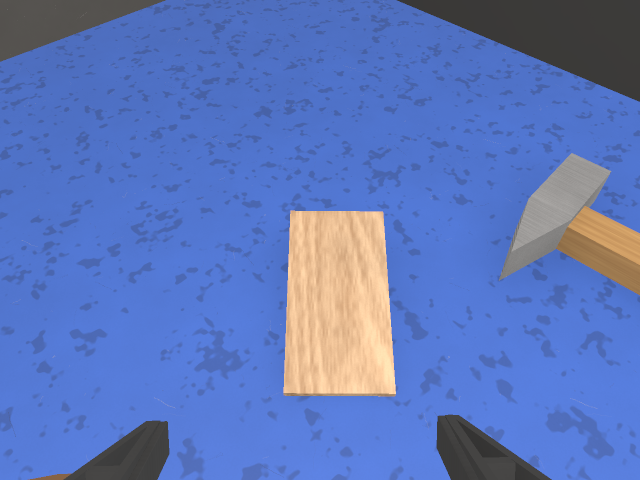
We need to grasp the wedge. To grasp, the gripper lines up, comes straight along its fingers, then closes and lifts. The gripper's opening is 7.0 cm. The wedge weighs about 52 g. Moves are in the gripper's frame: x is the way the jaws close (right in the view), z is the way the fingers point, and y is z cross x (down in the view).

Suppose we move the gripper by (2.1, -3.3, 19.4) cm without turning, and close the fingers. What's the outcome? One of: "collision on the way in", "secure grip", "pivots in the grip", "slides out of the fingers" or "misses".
secure grip

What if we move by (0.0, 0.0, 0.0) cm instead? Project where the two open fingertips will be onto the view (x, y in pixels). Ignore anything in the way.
(169, 437) and (436, 431)

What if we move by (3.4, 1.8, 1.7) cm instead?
(300, 462) and (532, 457)

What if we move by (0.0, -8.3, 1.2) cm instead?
(165, 115) and (432, 113)

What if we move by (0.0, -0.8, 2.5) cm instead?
(189, 368) and (417, 364)
